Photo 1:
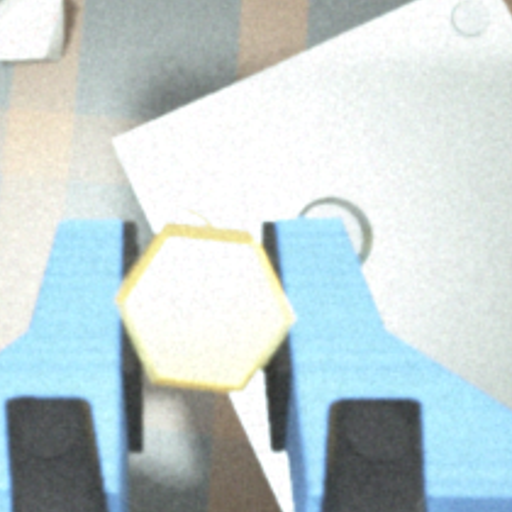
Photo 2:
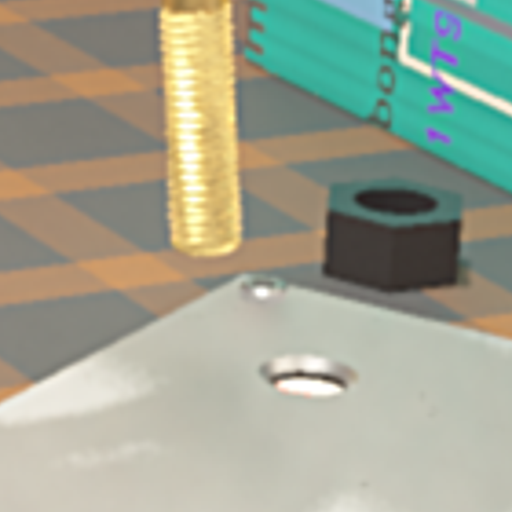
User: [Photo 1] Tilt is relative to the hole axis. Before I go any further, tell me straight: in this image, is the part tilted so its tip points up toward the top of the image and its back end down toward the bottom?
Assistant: Yes
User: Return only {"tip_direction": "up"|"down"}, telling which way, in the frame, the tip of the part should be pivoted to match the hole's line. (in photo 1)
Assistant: {"tip_direction": "down"}
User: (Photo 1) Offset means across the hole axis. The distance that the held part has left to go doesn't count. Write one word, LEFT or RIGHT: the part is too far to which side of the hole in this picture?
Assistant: LEFT
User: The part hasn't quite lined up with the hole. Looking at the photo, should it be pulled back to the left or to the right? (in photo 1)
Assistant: It should be pulled back to the right.
